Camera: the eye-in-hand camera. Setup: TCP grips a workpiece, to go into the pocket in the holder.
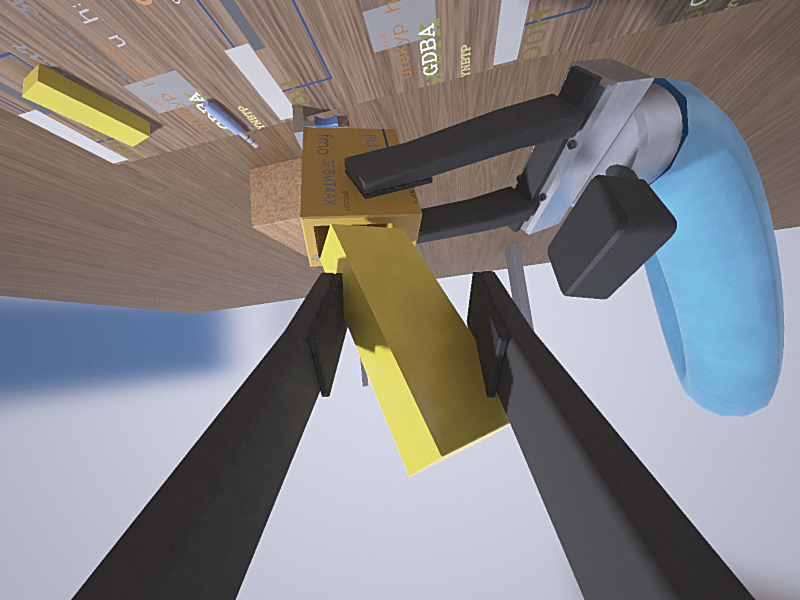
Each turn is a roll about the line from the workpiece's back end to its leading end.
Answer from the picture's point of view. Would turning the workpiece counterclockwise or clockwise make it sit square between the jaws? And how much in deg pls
27 degrees counterclockwise
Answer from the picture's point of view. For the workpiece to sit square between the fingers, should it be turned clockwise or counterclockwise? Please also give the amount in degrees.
27 degrees counterclockwise
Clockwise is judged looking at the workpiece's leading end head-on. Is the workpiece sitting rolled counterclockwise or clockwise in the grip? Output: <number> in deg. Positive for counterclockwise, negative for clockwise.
27
